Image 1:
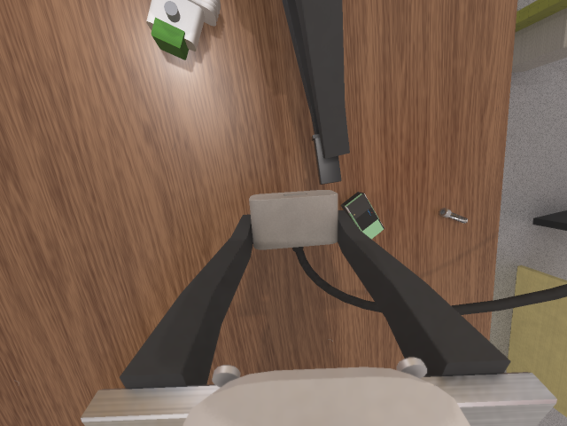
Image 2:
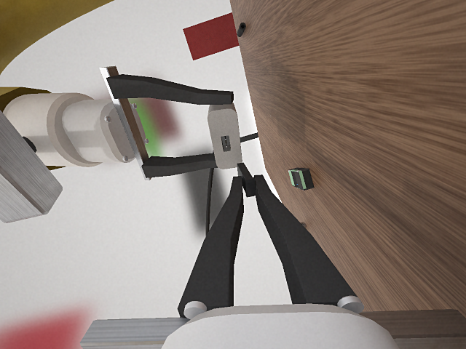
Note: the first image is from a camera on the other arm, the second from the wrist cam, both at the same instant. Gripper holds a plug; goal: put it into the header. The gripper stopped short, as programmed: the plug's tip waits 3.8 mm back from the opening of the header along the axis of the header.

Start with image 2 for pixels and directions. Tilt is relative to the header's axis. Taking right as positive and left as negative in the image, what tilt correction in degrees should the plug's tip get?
7.9°
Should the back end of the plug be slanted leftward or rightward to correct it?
It should be slanted leftward.
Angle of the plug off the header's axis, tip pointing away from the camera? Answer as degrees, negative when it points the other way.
5.2
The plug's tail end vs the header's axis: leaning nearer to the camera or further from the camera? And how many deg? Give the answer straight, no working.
Nearer, 5.2 degrees
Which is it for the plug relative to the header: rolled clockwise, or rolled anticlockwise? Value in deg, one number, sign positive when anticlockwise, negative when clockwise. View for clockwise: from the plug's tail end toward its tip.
-2.5
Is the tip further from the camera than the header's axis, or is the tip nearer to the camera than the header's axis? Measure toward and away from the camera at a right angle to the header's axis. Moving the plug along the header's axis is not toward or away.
Further
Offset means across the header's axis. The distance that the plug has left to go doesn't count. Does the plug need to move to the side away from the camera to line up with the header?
No
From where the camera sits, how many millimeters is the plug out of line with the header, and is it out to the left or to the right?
8.1 mm, to the right
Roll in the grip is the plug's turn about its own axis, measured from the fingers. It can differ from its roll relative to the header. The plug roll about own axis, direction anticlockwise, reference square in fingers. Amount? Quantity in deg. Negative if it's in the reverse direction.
0.9
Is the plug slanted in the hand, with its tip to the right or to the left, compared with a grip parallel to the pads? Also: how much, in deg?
Left, 11.5 degrees
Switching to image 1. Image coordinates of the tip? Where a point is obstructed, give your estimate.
(330, 183)
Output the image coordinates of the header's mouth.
(295, 194)
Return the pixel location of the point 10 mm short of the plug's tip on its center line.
(328, 165)
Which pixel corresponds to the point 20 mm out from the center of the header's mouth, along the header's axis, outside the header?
(293, 156)
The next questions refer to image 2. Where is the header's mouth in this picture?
(226, 143)
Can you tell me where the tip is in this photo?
(240, 169)
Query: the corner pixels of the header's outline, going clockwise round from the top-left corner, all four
(220, 136), (228, 135), (231, 150), (223, 151)
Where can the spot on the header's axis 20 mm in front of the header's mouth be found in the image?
(227, 157)
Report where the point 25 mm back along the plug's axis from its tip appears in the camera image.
(249, 186)
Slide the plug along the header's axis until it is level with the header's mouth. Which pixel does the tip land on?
(240, 167)
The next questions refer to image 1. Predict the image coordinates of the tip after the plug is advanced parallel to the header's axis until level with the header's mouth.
(330, 189)
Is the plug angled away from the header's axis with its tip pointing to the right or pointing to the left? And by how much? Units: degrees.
Right, 6.7 degrees
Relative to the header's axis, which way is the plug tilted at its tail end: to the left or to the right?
Left
